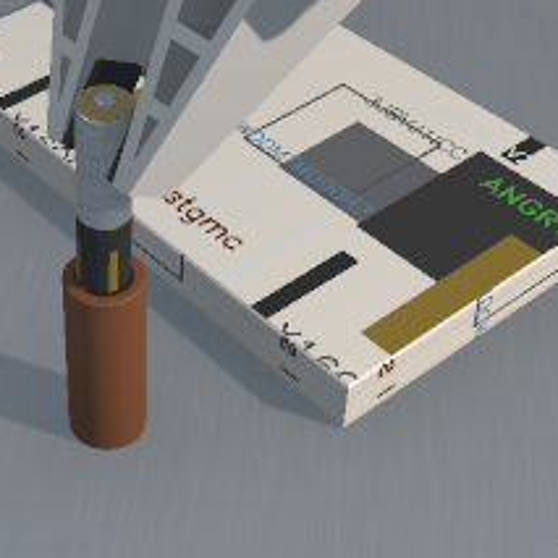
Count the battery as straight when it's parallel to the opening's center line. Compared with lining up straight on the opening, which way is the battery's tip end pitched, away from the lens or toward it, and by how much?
Away from the lens, 4°
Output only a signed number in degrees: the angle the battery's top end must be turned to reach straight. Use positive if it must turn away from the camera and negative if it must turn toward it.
4
